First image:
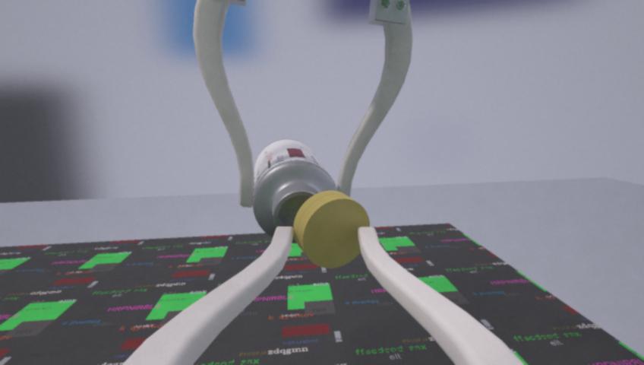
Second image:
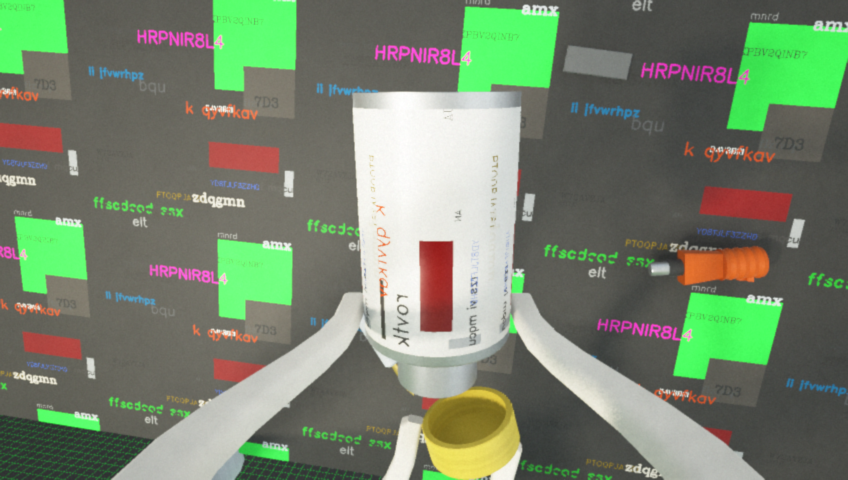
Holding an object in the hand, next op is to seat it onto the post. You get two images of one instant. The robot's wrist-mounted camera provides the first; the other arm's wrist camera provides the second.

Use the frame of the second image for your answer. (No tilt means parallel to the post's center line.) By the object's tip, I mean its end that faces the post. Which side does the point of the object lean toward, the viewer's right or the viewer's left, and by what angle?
The viewer's left, 14°
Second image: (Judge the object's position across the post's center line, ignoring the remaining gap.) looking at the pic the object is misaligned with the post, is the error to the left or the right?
to the right
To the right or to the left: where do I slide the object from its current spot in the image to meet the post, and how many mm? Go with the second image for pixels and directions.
To the left, 10.5 mm
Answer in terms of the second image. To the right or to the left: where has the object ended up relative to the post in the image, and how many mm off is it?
To the right, 10.5 mm
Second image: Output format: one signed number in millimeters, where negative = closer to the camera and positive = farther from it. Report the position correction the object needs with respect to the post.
2.1
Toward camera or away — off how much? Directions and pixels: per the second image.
2.1 mm toward the camera.
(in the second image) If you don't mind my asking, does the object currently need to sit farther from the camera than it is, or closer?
farther
